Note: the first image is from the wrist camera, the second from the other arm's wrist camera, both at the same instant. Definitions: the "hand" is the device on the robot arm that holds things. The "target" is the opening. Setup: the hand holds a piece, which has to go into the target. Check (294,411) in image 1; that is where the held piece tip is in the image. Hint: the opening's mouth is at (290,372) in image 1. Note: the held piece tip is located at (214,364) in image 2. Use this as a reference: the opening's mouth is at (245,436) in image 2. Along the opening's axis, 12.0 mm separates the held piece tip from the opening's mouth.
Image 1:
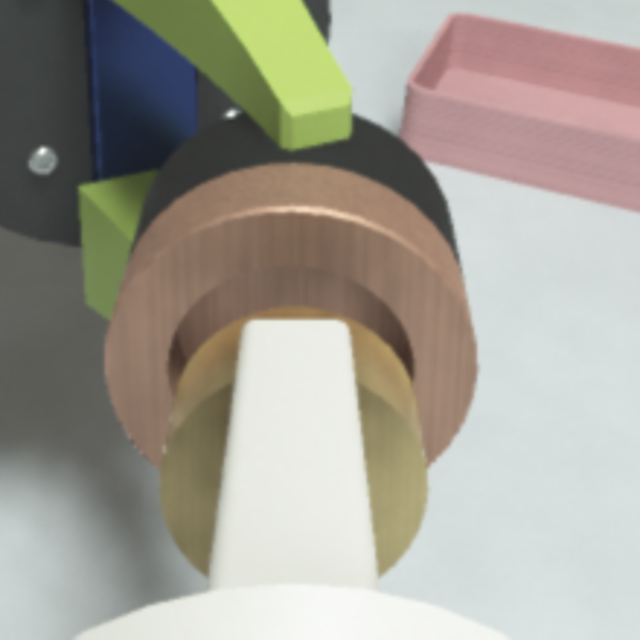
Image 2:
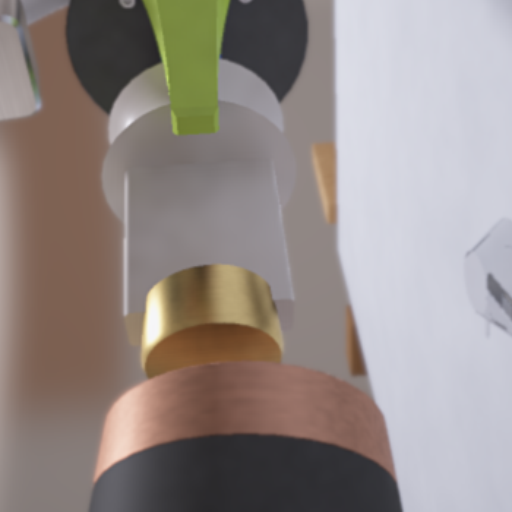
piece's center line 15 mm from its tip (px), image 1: (293,522)
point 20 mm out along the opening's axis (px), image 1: (285,520)
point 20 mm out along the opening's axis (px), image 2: (245,320)
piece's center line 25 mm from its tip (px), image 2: (206,251)
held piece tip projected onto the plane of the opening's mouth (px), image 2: (210,438)
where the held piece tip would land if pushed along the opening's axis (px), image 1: (297,331)
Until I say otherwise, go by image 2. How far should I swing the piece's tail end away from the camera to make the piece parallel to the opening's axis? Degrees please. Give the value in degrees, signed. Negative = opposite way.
-1
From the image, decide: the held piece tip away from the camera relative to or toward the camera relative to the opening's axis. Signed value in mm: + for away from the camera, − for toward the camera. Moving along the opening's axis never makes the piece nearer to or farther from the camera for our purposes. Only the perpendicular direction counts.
+1
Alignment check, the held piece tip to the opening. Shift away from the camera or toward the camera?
toward
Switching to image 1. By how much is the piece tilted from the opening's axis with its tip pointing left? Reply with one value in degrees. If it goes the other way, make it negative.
+1
